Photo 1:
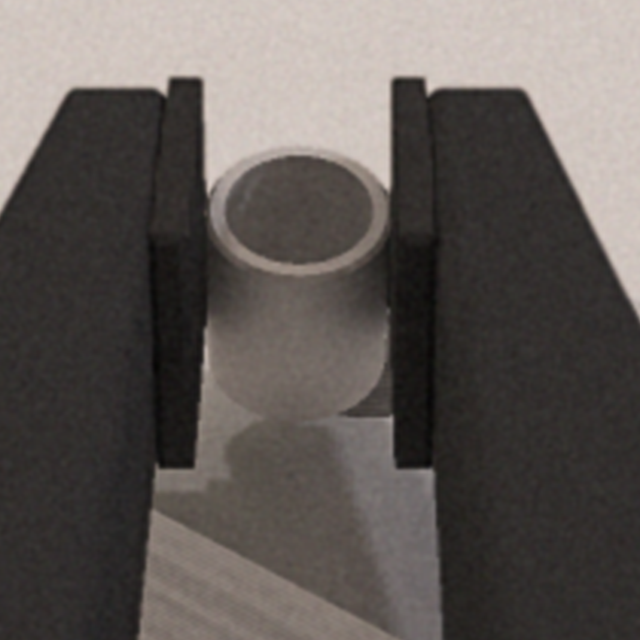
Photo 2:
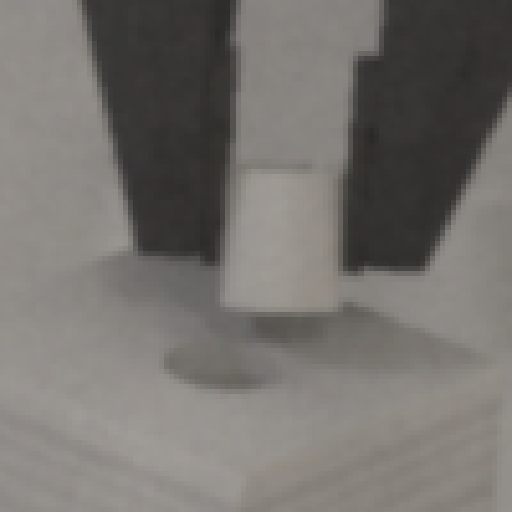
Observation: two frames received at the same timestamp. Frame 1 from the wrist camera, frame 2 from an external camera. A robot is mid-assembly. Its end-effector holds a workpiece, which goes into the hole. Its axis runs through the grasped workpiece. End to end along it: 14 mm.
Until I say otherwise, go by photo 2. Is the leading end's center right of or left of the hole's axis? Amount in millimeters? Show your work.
Leading end at [280, 305], hole at [227, 364]
Gap along the axis ≈ 4.7 mm
Pushed straight in, it lands at [278, 347]
Its miss has a component of 49.2 px right
Scale that way ≈ 9.65 px/mm
Offset = 49.2 / 9.65 = 5.1 mm
Answer: right, 5.1 mm

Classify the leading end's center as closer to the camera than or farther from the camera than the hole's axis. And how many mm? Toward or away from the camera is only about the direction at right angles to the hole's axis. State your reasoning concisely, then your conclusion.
Photo 2: leading end at [280, 305], hole at [227, 364]
Photo 1: leading end at [296, 351], hole at [367, 362]
Let g be the gap along the axis, d the offset away from photo 2's camera, and s the offset to the right in photo 2
s ≈ 5.1 mm
In photo 2 it looks 6.4 mm out along the axis: 0.92 g + 0.4 d = 6.4
In photo 1 it looks 0.8 mm out along the axis: 0.82 g - 0.57 d - 0.02 s = 0.8
Solving: g = 4.7 mm, d = 5.2 mm
Answer: farther, 5.2 mm

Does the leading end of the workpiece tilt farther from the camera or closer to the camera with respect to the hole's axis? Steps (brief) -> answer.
If it were straight, the workpiece would be seen about 67° from end-on
It's seen about 83° from end-on
Its rear end leans 83 - 67 = 16° farther from the camera, so its leading end points closer to the camera
Answer: closer
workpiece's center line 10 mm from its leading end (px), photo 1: [298, 253]
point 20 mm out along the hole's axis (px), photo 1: [368, 119]
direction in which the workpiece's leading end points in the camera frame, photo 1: [-0.02, 0.73, 0.68]
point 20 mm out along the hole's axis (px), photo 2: [237, 183]
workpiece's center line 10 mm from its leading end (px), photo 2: [284, 209]
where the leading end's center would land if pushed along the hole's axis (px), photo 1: [297, 406]

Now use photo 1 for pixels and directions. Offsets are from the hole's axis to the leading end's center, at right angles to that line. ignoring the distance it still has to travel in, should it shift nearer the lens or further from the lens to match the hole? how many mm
further from the lens, 5.4 mm
